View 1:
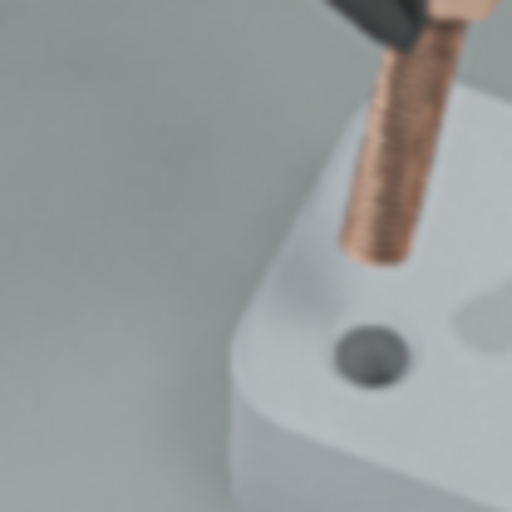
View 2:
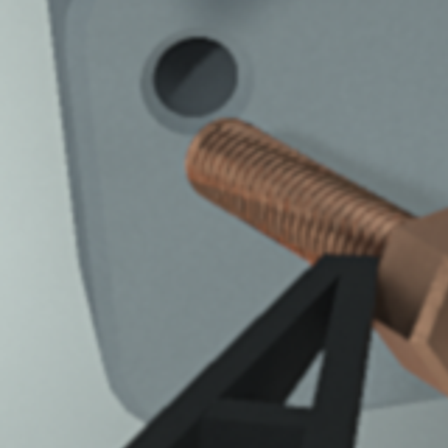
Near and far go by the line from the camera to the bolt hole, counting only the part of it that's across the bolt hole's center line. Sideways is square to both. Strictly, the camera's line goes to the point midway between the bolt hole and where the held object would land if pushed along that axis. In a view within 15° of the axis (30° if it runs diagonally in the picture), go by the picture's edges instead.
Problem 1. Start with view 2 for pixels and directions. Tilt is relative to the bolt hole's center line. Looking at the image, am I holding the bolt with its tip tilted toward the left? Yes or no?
Yes
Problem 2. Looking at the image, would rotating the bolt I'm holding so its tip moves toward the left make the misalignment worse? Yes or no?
Yes
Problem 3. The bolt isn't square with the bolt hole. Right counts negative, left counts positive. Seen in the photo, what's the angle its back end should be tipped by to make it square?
21.2°
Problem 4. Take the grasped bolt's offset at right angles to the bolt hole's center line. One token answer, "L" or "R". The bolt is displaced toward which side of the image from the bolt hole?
L
